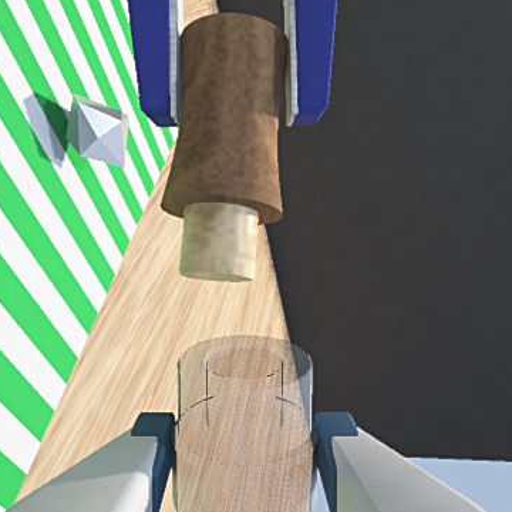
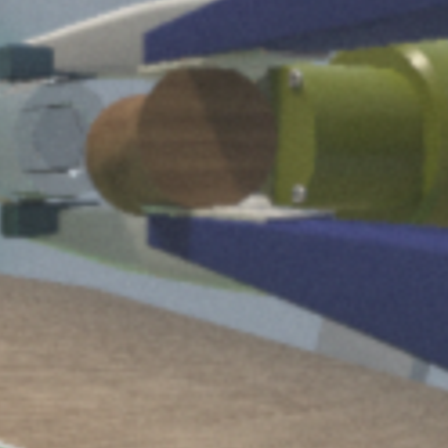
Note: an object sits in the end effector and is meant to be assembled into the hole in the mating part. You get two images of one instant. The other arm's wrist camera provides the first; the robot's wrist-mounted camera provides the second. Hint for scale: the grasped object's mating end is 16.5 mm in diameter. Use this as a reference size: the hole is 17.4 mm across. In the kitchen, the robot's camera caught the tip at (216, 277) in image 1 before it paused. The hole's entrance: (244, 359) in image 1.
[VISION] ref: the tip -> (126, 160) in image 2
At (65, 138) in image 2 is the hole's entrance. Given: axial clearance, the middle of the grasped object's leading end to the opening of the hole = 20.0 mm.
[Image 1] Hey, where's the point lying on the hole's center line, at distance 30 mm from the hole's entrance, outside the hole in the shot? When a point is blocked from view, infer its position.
(244, 228)
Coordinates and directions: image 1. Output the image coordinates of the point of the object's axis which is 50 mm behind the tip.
(233, 70)
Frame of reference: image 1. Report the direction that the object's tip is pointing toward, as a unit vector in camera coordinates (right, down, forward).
[-0.07, 0.96, -0.28]
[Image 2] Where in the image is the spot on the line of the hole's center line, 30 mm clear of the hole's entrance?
(140, 132)
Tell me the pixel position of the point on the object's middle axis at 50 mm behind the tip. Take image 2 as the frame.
(197, 139)
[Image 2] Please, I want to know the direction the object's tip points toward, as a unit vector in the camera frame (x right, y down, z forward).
[-0.16, 0.02, 0.99]
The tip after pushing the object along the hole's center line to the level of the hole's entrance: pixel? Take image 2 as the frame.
(78, 162)
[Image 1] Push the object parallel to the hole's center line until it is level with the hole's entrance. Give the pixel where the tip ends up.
(216, 366)
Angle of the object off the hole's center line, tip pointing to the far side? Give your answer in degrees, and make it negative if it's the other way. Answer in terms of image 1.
-22
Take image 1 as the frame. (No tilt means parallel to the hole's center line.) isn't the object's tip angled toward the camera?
yes
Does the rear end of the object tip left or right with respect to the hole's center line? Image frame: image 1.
right
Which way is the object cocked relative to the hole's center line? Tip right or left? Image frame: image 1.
left
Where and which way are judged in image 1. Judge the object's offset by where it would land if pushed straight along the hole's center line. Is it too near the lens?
Yes
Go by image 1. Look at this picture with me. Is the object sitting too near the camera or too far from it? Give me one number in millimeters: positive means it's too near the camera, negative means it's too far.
+3.5 mm
